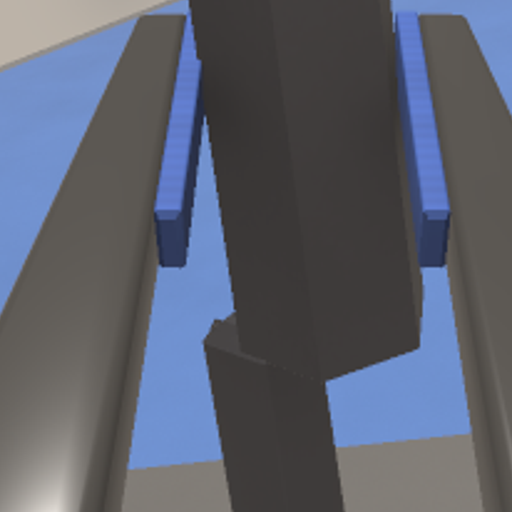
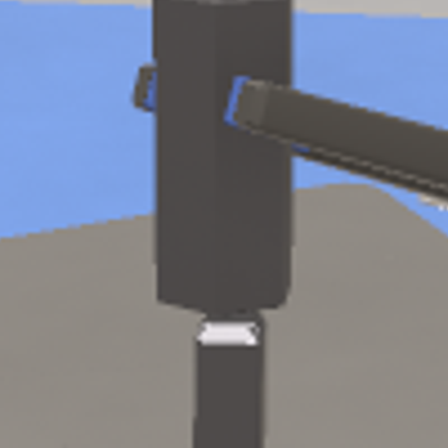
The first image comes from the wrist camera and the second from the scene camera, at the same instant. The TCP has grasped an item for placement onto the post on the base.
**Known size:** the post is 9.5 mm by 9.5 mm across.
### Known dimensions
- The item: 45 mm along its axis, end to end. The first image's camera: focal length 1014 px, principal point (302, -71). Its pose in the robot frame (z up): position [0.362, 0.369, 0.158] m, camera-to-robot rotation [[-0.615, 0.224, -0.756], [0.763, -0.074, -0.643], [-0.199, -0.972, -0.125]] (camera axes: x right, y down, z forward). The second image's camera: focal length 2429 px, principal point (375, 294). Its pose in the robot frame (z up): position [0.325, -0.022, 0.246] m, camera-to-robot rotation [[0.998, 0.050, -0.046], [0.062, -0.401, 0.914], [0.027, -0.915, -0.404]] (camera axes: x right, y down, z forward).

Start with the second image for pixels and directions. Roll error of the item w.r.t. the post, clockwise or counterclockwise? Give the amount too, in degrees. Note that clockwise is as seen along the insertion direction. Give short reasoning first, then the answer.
Across its leading end, its midline runs from (170, 280) to (280, 306)
Matched to the post, that would run from (156, 290) to (293, 295)
So it's rolled about 31° clockwise
Answer: Clockwise, 31°

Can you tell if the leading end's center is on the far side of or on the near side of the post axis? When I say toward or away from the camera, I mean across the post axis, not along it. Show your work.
The second image: leading end at (224, 293), post at (231, 318)
The first image: leading end at (335, 323), post at (257, 314)
Let g be the gap along the axis, d the offset away from the second image's camera, and s the offset to the right in the second image
s ≈ -1.0 mm
In the second image it looks 3.6 mm out along the axis: 0.94 g + 0.34 d = 3.6
In the first image it looks 8.1 mm across the axis (right is positive): 0.77 d - 0.64 s = 8.1
Solving: g = 0.3 mm, d = 9.7 mm
Answer: Far side

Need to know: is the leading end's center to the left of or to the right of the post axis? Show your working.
Leading end at (224, 293), post at (231, 318)
Gap along the axis ≈ 0.3 mm
Pushed straight on, it lands at (224, 295)
Its miss has a component of 6.9 px left
Scale that way ≈ 6.98 px/mm
Offset = 6.9 / 6.98 = 1.0 mm
Answer: Left
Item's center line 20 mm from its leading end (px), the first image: (312, 145)
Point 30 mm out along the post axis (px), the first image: (215, 55)
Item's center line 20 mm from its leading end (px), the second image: (224, 160)
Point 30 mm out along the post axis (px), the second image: (234, 112)
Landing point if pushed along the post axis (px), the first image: (335, 325)
